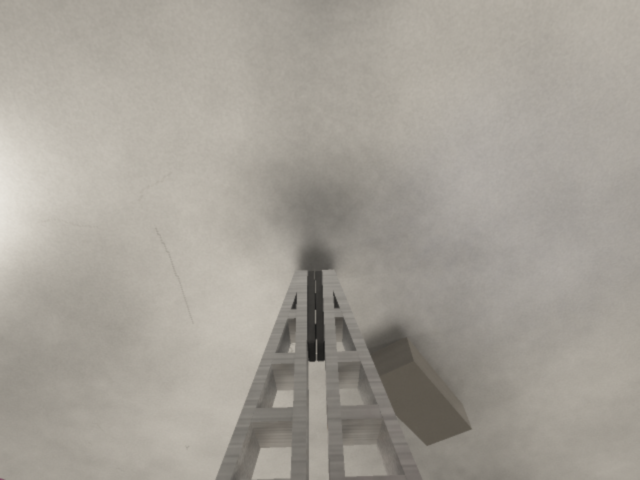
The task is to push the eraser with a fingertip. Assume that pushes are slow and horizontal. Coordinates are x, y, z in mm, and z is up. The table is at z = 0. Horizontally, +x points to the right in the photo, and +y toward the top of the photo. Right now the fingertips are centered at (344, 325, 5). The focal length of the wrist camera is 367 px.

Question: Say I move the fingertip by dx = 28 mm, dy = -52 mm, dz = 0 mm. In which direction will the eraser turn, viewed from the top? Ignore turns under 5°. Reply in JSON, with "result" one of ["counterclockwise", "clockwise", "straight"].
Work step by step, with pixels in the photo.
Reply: The push goes from (315, 281) to (385, 381).
In the photo, it goes mostly down.
The center of mass is at (417, 395).
The push's line passes left of the center of mass.
Pushing down, left of the center of mass, turns it counterclockwise.
Answer: {"result": "counterclockwise"}

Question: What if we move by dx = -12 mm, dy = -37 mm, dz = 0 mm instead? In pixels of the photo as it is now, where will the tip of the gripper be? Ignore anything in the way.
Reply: (283, 359)
